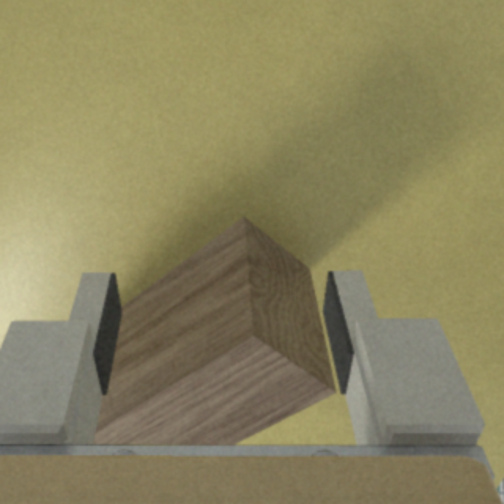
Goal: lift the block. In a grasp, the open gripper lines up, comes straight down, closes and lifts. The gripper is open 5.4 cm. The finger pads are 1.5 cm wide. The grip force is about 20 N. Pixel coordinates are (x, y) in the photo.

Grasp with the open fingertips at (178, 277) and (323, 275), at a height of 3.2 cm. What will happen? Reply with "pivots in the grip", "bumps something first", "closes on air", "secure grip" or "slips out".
slips out
